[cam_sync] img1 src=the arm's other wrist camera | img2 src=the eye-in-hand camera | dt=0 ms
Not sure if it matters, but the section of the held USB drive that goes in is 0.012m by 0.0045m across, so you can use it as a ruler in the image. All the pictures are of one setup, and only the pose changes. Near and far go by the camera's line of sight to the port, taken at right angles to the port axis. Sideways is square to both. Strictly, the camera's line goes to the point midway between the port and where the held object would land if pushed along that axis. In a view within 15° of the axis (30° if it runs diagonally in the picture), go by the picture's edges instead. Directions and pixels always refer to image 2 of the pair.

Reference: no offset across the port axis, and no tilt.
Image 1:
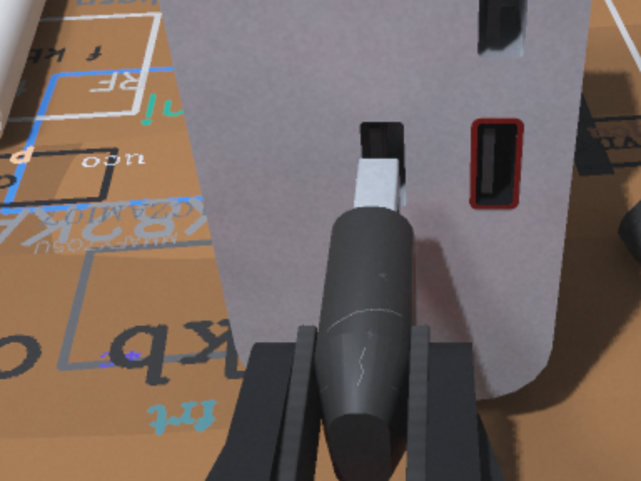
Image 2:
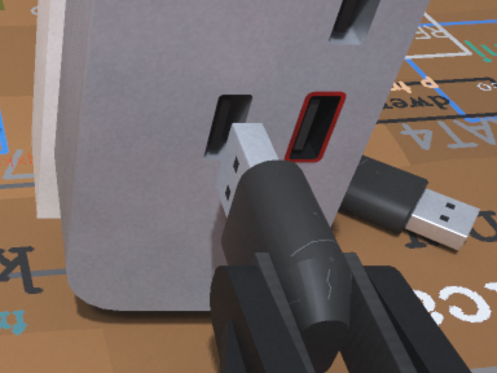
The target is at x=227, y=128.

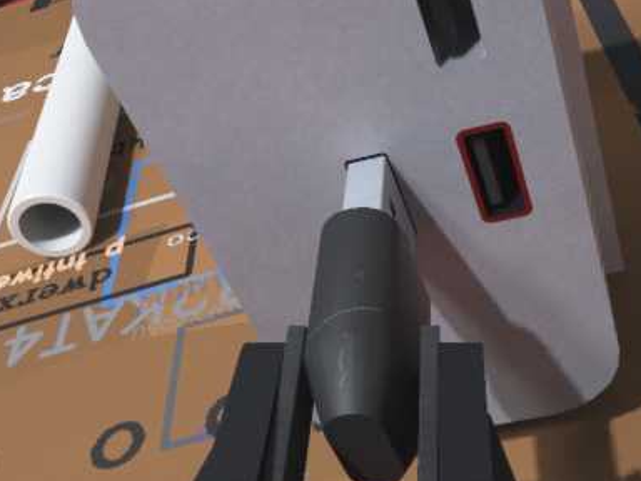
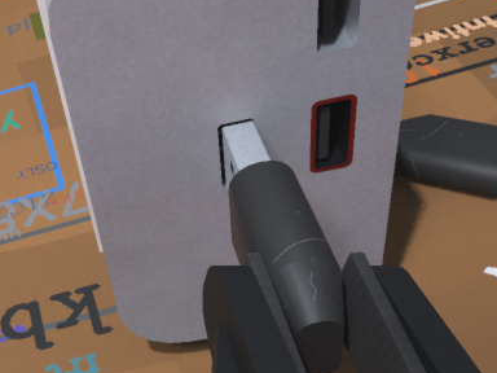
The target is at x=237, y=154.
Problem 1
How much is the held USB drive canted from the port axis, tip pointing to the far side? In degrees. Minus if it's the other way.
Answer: 0
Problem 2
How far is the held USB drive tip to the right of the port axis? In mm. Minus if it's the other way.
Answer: 0.2
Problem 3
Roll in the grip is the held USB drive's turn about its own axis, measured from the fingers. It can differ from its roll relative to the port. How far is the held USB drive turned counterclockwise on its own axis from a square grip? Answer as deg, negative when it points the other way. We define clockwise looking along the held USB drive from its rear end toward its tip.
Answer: 15
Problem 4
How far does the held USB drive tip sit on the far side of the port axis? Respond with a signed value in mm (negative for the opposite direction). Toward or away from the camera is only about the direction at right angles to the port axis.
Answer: -0.1
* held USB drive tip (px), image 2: x=239, y=154
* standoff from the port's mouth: 0.2 mm

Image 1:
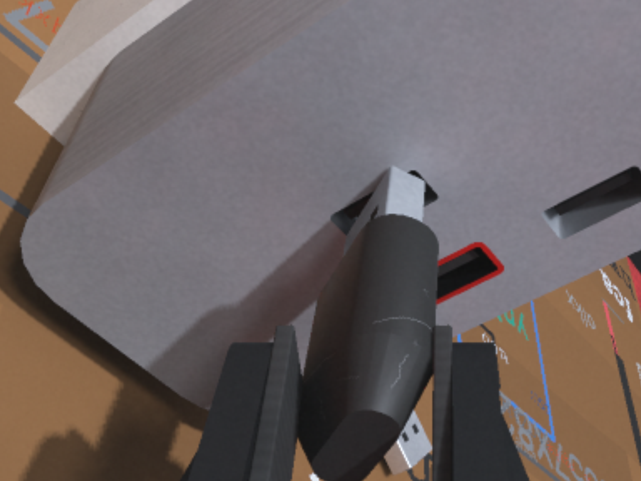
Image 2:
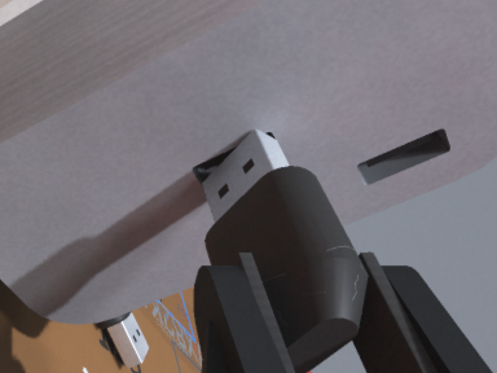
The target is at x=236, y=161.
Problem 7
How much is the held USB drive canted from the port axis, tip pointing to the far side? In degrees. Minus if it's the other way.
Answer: 3
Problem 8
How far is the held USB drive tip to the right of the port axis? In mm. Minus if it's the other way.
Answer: 0.2
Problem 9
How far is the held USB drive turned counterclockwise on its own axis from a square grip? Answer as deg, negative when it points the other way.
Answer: -30
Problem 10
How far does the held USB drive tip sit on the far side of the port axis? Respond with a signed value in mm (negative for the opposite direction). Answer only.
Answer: 0.0
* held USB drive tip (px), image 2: x=238, y=162
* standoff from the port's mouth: 0.4 mm

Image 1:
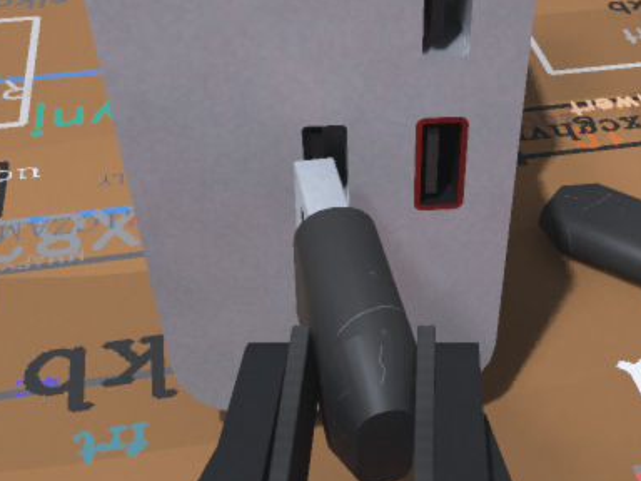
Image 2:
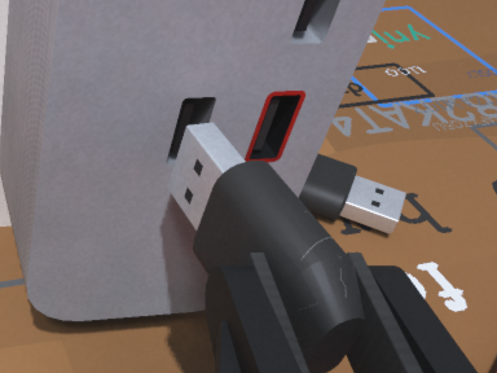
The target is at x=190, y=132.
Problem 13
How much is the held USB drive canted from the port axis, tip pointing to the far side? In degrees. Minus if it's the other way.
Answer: -5
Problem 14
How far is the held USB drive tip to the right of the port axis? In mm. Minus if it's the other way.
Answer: -1.7
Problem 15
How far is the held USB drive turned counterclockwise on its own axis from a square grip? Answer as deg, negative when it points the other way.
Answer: -4
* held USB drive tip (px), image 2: x=189, y=155
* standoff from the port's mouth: 4.6 mm

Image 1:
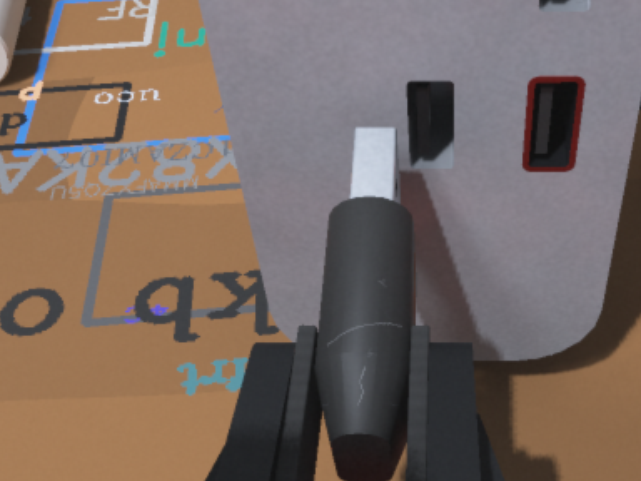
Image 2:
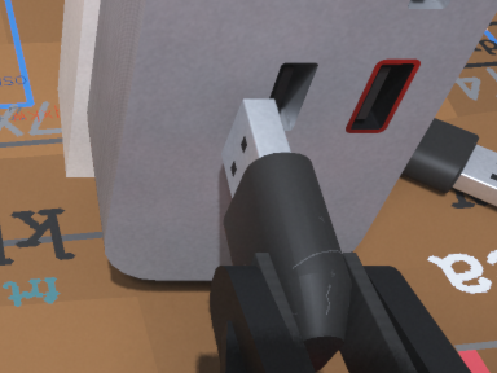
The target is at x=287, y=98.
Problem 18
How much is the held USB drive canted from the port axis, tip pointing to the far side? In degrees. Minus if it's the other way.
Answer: -5
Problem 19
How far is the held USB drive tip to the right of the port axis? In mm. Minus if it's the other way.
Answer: -6.5
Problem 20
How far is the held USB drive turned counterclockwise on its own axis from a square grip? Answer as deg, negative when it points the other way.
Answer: 0
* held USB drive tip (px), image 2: x=246, y=126
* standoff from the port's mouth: 3.1 mm
